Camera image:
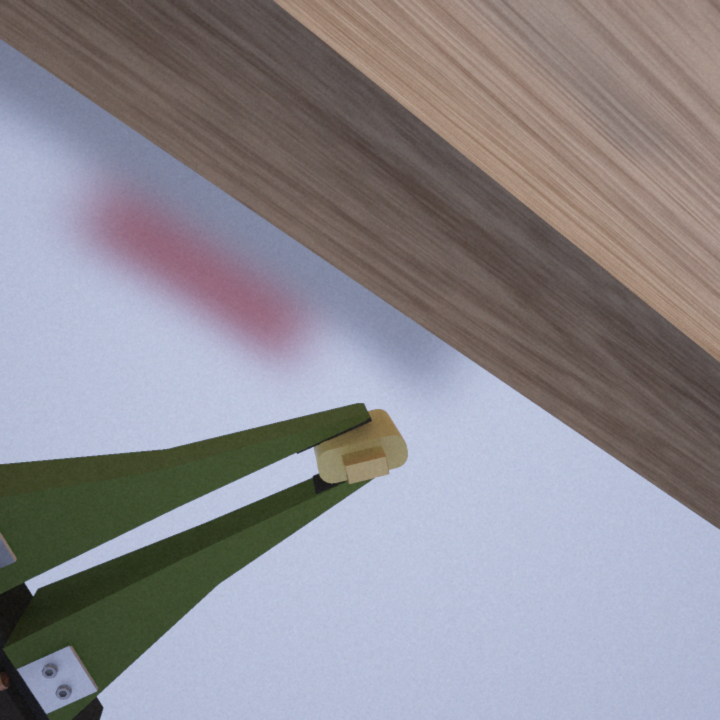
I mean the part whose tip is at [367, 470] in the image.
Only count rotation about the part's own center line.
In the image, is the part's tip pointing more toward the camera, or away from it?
Toward

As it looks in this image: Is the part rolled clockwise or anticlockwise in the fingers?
Clockwise
